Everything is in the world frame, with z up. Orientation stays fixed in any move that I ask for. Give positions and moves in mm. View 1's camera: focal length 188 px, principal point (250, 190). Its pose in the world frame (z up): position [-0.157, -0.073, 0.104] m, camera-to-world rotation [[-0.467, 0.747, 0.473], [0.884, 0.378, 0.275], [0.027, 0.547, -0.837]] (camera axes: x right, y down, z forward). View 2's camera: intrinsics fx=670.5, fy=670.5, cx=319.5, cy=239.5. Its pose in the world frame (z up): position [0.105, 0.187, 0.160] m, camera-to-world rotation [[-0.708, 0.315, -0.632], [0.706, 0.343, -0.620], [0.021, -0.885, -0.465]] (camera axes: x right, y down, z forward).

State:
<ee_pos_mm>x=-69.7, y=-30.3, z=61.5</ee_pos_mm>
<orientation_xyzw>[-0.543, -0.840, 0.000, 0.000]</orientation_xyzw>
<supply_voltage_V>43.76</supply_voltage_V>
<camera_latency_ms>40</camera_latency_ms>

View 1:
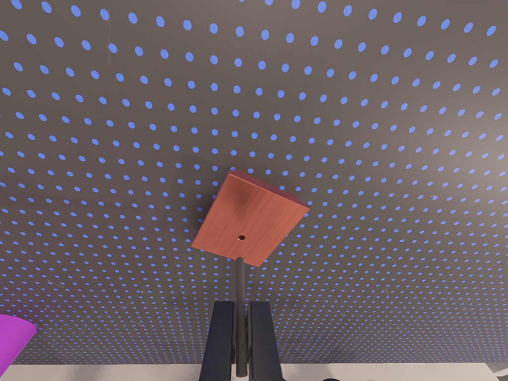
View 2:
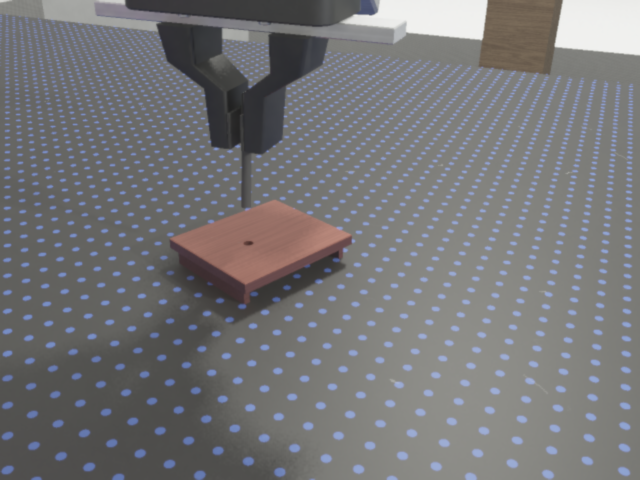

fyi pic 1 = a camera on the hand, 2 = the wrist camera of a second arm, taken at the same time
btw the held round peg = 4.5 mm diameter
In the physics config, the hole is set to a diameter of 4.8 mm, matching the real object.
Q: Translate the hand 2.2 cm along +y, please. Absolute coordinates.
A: x=-69.7, y=-8.3, z=61.5
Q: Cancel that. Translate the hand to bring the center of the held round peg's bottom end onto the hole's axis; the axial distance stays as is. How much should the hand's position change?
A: x=0.5, y=1.3, z=0.0
